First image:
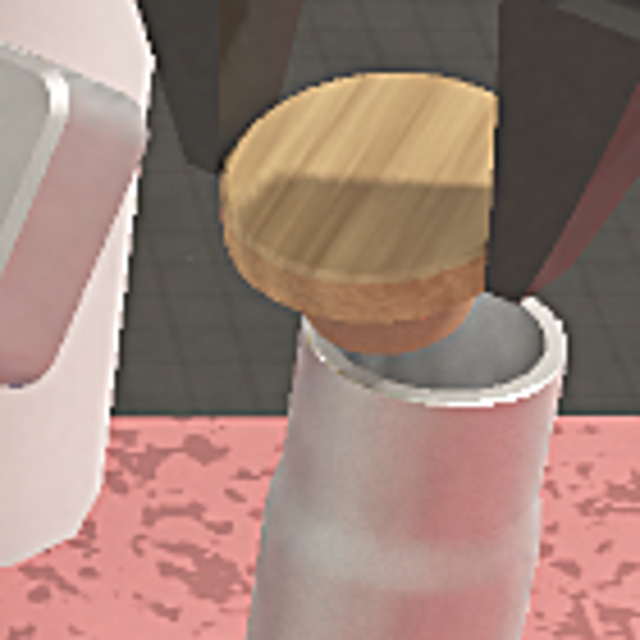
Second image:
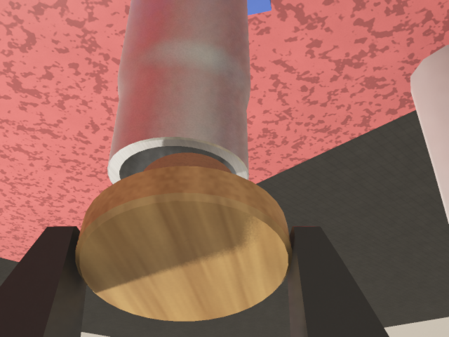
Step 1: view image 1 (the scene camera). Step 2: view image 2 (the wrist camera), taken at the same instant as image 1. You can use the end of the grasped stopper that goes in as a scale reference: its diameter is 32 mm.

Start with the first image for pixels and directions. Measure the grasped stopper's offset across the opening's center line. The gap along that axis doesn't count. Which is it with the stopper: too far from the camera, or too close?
Too close to the camera, 6.4 mm.
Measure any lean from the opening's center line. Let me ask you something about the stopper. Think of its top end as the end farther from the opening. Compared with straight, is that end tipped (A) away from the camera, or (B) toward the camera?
B
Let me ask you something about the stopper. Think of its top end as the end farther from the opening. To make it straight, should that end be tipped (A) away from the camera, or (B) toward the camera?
A
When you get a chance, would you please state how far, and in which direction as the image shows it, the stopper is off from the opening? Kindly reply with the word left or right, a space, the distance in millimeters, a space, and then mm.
left 7.4 mm
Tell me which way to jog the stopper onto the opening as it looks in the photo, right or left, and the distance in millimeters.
Right, 7.4 millimeters
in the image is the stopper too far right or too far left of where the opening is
too far left
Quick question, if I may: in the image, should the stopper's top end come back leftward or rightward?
It should come back 9° rightward.
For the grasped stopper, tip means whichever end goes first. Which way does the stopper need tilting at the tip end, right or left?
Left
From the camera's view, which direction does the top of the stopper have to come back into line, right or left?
Right
